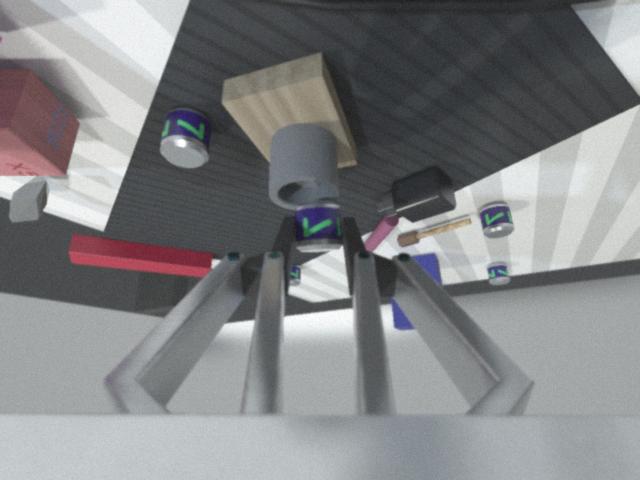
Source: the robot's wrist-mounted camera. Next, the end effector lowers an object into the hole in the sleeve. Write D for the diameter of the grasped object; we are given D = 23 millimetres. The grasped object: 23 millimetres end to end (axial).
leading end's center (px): (317, 204)
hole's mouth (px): (304, 195)
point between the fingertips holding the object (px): (319, 228)
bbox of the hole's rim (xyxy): [278, 181, 329, 206]
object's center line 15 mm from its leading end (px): (319, 234)
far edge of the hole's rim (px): (304, 206)
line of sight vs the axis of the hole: 61.3°
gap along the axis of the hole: 4.0 mm
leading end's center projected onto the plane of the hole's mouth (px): (317, 197)

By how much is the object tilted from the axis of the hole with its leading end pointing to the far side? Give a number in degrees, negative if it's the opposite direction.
-16.2

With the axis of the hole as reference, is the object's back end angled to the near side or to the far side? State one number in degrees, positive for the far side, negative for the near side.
+16.2

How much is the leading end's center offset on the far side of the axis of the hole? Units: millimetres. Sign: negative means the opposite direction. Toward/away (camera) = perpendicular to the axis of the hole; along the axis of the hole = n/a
+2.5

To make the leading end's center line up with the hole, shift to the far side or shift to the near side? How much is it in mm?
2.5 mm to the near side

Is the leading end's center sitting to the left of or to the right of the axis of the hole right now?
right

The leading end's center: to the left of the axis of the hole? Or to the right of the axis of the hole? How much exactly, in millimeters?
6.6 mm right
